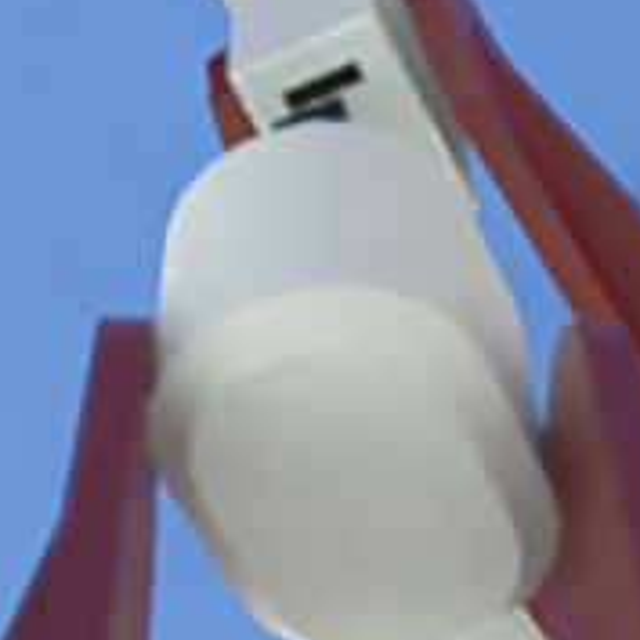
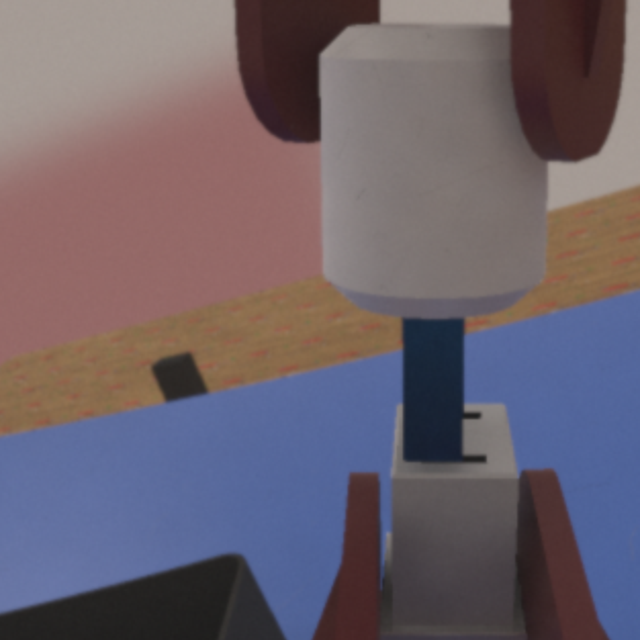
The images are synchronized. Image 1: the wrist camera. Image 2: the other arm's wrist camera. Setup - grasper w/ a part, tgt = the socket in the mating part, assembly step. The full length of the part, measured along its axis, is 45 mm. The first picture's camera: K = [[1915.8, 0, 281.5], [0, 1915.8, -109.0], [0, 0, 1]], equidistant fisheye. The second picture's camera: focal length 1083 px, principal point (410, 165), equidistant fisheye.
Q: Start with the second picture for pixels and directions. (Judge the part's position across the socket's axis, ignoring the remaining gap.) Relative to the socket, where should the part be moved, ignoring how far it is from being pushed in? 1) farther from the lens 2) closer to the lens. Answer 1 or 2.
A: 1
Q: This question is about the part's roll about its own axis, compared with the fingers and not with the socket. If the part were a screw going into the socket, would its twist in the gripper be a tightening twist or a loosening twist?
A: It would be a loosening twist of 26 degrees.
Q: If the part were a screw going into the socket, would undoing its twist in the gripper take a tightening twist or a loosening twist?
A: It would take a tightening twist of 26 degrees.
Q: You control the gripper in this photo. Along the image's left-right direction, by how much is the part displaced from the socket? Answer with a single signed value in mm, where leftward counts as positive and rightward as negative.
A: +2.1 mm
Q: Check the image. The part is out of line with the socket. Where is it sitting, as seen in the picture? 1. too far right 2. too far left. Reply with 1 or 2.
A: 2
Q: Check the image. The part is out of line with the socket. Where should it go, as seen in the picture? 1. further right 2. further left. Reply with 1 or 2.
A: 1
